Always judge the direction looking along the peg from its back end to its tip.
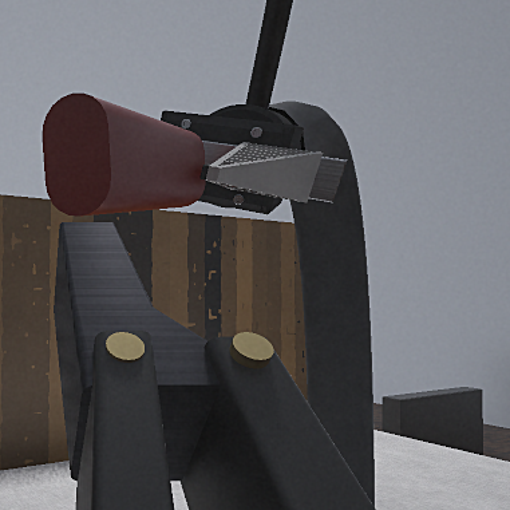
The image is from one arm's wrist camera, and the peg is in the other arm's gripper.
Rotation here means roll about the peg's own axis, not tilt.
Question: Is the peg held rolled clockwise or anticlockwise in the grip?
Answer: clockwise
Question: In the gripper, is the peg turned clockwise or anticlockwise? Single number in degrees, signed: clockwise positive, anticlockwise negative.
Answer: +16.4
